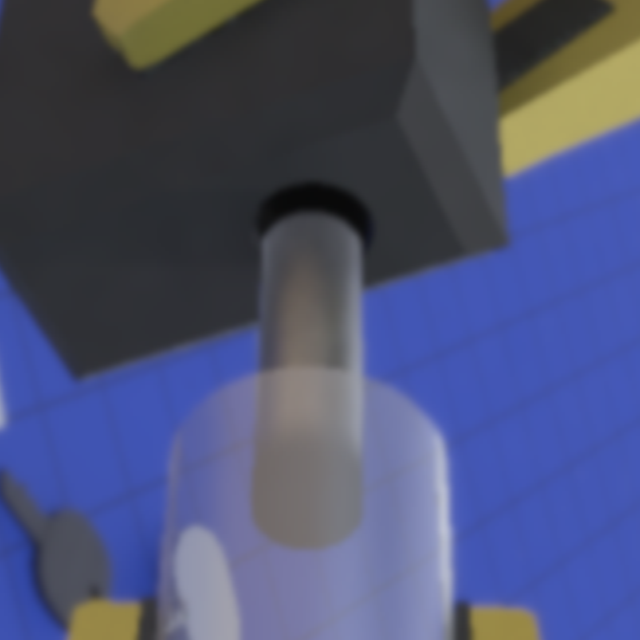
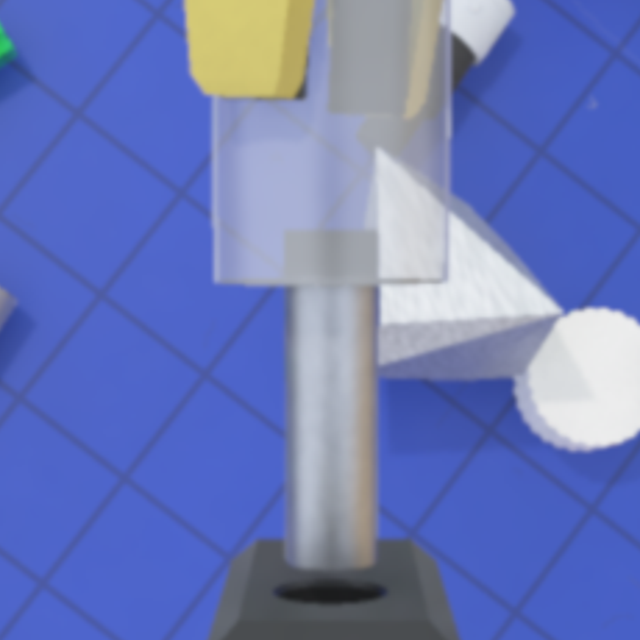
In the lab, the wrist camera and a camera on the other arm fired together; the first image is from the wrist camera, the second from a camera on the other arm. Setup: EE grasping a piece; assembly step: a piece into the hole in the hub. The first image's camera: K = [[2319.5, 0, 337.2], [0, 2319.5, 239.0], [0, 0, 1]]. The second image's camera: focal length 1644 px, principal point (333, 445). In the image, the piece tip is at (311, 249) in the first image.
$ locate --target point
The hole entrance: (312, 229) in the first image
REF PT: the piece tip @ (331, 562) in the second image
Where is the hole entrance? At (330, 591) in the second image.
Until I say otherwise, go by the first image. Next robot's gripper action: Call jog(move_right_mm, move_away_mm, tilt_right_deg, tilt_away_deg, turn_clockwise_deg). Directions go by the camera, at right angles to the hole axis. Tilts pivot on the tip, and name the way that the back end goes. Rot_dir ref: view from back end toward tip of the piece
jog(0.1, 0.0, 0, 0, 0)
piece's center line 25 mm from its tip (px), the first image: (305, 596)
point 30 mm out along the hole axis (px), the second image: (330, 77)
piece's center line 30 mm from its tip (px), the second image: (331, 45)
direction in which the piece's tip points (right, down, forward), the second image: [0.00, 0.99, 0.13]
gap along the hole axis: 2 mm
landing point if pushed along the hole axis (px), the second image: (331, 591)
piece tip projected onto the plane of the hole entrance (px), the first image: (311, 229)
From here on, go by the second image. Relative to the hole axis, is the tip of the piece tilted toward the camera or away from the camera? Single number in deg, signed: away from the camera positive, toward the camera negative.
0
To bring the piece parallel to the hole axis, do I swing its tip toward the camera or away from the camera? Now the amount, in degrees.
0°
